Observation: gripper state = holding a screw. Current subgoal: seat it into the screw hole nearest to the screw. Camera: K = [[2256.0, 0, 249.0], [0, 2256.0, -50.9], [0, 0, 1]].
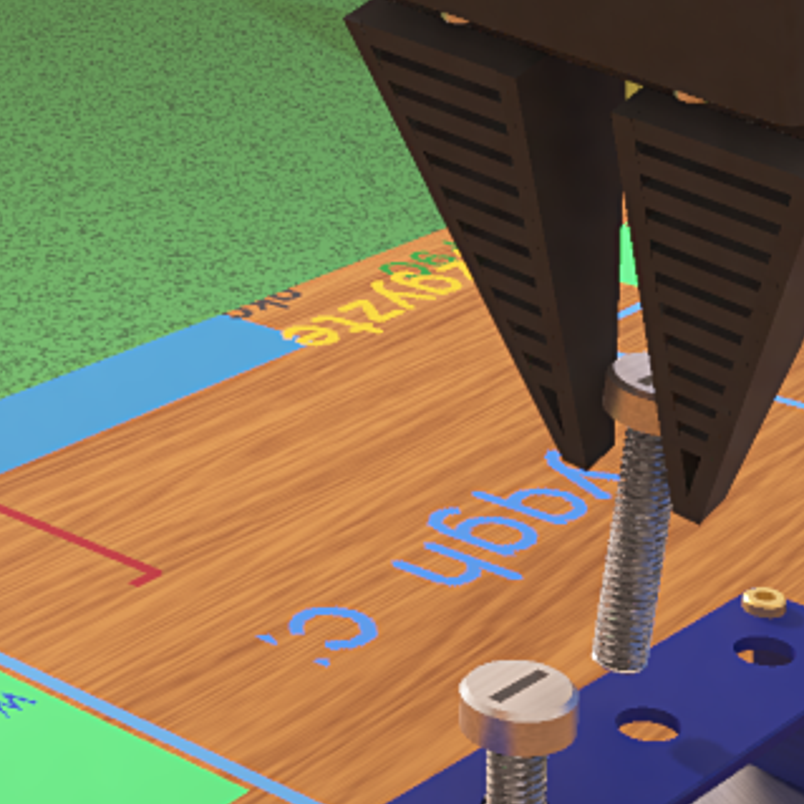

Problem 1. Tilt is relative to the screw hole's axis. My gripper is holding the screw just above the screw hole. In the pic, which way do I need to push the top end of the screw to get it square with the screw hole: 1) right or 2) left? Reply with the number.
2
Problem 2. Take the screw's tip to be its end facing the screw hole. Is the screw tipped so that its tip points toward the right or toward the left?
Its tip points toward the left.
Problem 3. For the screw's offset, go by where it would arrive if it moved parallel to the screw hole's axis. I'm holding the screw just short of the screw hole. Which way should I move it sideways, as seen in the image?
Right.
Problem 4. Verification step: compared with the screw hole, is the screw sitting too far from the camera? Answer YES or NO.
YES
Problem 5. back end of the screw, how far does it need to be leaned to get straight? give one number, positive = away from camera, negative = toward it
+3°
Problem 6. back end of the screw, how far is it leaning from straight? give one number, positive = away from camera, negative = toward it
-3°
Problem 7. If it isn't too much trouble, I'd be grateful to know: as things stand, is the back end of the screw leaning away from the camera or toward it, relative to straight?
Toward
